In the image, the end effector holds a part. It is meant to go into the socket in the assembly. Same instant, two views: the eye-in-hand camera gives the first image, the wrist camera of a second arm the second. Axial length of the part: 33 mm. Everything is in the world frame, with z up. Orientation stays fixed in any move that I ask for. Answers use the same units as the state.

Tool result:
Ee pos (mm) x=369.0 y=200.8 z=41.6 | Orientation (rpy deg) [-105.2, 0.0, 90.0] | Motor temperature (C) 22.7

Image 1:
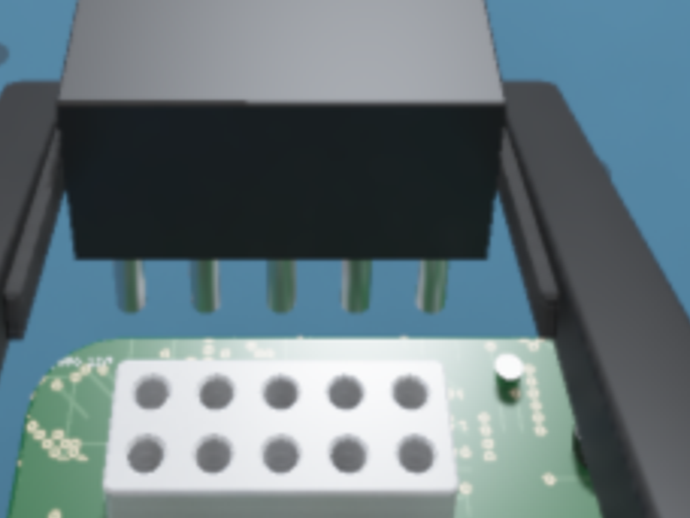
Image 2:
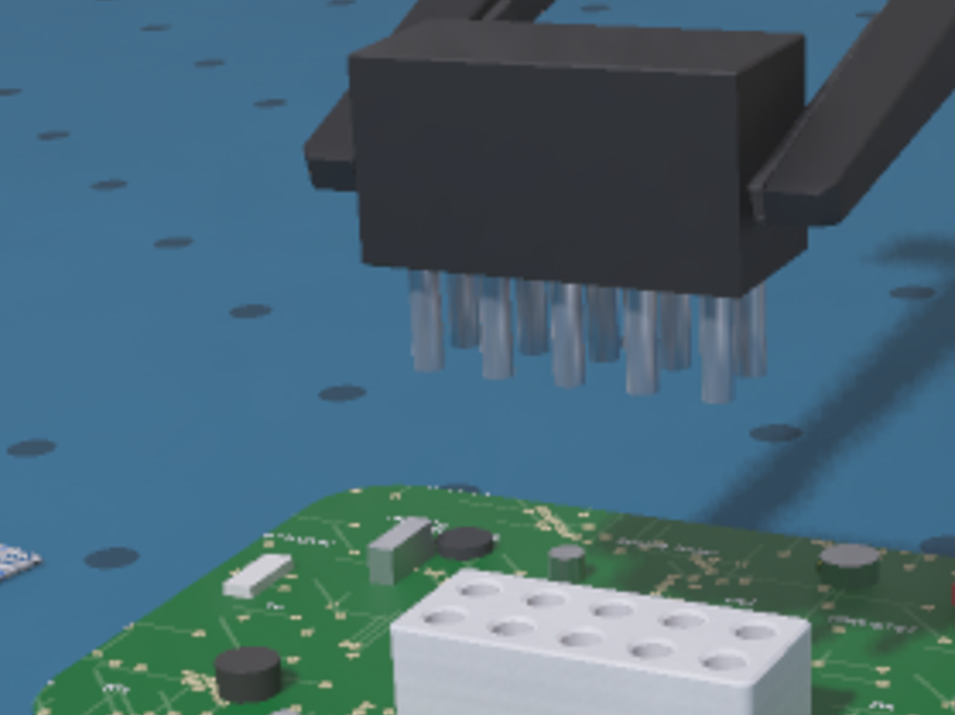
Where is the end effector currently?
x=369.0 y=200.8 z=41.6

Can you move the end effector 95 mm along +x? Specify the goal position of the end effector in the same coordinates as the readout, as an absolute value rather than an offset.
x=464.0 y=200.8 z=41.6

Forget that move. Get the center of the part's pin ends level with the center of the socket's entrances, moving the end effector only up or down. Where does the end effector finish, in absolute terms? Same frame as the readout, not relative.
x=369.0 y=200.8 z=13.8
